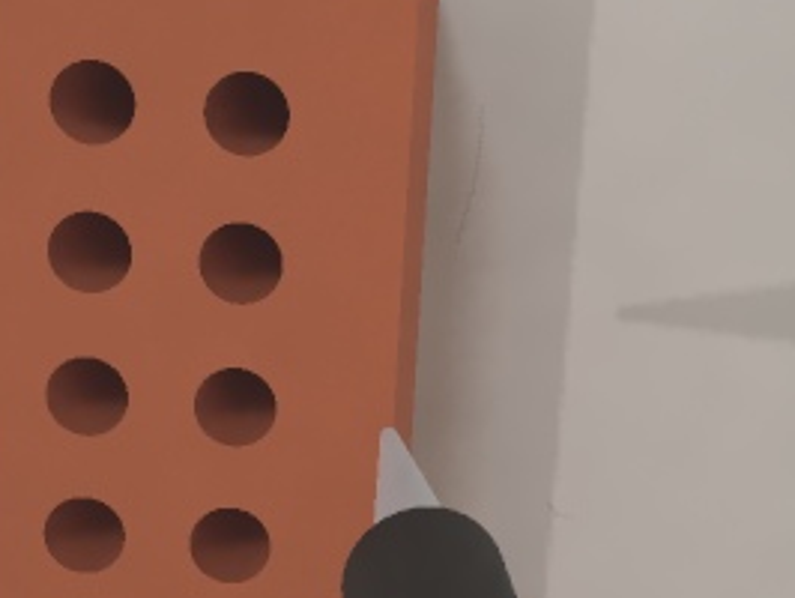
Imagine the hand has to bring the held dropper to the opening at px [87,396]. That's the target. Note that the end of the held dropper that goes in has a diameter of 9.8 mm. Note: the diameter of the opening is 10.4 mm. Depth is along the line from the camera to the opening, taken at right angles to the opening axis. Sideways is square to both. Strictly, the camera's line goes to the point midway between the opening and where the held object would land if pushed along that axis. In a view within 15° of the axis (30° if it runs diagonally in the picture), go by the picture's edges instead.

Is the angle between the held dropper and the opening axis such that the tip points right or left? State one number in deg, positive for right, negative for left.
-9
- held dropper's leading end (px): (388, 435)
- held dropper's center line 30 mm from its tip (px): (413, 537)
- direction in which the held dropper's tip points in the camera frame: [-0.17, -0.20, 0.96]
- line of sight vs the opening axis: 24°
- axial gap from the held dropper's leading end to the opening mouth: 12.5 mm
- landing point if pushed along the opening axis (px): (398, 401)
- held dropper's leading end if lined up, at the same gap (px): (56, 430)
